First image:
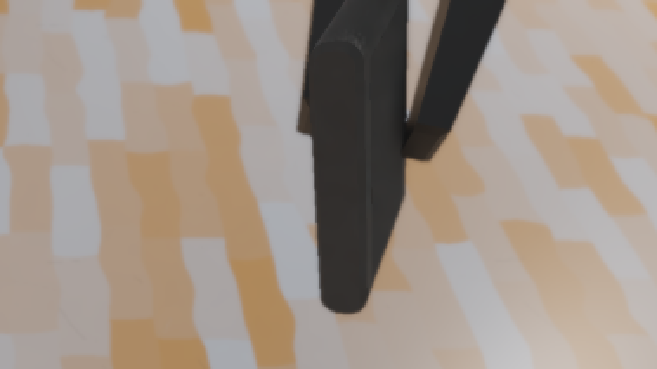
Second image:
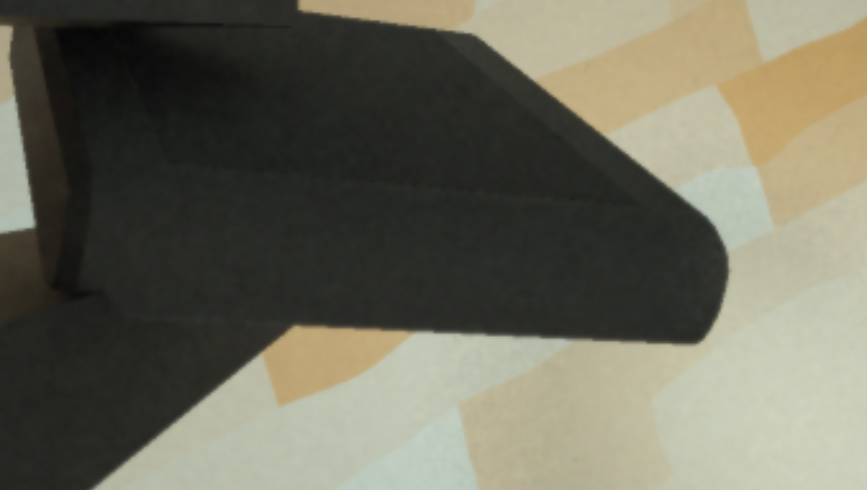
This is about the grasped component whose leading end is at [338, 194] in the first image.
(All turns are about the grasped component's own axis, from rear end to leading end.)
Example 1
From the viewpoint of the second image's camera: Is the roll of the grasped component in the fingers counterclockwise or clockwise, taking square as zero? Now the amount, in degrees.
Clockwise, 17°
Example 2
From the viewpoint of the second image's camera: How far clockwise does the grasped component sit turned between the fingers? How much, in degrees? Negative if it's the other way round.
17
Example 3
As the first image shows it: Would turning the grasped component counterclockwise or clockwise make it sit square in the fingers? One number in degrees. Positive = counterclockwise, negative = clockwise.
-17
